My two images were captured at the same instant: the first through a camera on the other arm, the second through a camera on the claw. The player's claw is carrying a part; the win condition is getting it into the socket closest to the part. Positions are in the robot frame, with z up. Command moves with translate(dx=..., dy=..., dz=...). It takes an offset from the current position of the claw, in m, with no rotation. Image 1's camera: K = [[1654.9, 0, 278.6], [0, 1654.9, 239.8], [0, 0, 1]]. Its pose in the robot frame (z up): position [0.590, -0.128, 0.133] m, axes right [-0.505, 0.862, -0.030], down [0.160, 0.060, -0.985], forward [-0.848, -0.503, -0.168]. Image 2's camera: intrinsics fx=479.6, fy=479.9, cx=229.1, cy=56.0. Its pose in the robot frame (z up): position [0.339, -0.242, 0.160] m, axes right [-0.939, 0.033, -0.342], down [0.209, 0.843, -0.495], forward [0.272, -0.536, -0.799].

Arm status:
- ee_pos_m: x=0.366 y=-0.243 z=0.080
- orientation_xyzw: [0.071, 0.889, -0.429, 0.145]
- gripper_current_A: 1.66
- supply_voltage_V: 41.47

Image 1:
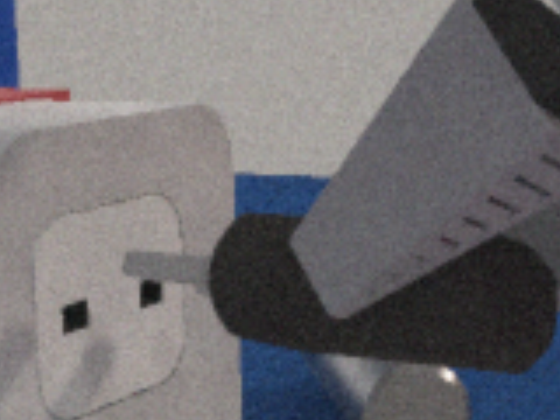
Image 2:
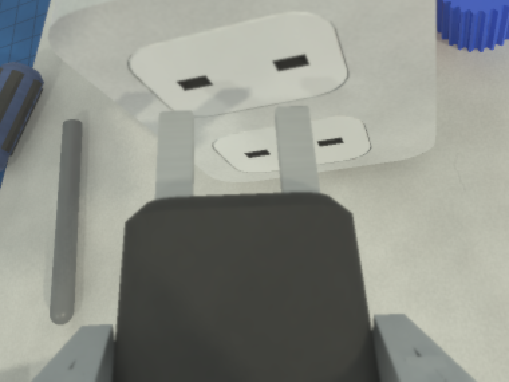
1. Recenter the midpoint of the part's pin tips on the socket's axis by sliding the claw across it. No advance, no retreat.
translate(dx=0.000, dy=0.000, dz=-0.006)
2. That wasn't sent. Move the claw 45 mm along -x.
translate(dx=-0.045, dy=0.000, dz=0.000)
